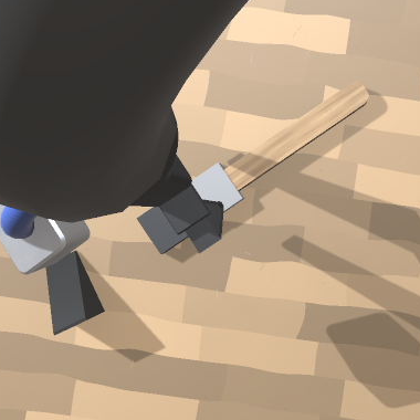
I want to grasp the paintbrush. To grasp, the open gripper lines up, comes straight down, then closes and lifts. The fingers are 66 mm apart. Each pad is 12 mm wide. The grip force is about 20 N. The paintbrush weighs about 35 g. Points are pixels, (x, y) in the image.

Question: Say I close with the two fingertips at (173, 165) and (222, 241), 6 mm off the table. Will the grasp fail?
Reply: No
